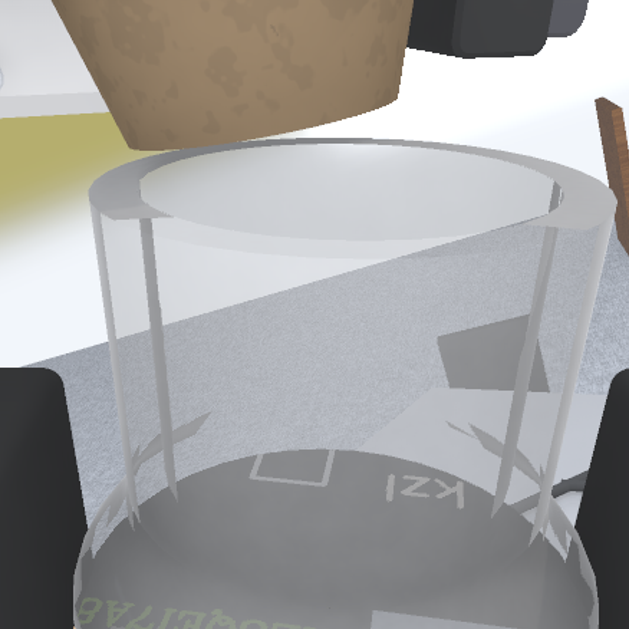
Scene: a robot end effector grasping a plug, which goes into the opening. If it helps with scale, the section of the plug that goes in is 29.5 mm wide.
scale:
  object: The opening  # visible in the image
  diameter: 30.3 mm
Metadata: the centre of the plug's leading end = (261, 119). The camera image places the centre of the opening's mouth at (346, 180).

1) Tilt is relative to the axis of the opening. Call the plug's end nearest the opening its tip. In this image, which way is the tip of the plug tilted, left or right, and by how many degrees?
Right, 9 degrees
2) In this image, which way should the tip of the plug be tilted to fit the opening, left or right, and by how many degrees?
Left, 9 degrees
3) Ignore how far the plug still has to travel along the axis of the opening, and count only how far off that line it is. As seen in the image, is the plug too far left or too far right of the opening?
Too far left
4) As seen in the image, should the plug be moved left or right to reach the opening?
Right
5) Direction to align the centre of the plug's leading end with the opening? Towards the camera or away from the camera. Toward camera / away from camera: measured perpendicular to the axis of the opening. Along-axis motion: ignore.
Towards
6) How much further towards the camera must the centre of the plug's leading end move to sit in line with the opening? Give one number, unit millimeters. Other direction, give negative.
12
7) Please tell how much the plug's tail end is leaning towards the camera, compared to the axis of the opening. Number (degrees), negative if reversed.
-1
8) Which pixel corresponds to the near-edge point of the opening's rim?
(360, 240)
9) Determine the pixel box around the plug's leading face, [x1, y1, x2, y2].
[128, 92, 397, 150]
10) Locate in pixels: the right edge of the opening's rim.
(554, 181)
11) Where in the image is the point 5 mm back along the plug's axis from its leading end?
(250, 55)
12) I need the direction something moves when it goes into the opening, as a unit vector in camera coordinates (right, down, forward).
[0.00, 0.86, 0.51]
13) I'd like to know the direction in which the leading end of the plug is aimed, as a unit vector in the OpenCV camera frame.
[0.16, 0.86, 0.48]
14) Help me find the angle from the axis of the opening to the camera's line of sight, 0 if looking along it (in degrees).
78 degrees
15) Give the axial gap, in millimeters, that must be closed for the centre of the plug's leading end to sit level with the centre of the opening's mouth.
2 mm
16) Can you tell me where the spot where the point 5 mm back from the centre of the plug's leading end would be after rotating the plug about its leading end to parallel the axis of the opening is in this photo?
(260, 54)
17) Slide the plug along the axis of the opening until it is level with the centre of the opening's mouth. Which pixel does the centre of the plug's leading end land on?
(262, 148)
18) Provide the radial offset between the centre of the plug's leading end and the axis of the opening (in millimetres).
14 mm
